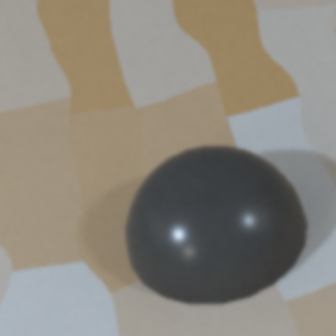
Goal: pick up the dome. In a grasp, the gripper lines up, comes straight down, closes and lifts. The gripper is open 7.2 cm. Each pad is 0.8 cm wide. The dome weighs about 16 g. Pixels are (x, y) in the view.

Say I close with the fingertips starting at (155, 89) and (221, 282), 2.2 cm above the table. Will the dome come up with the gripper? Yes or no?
No
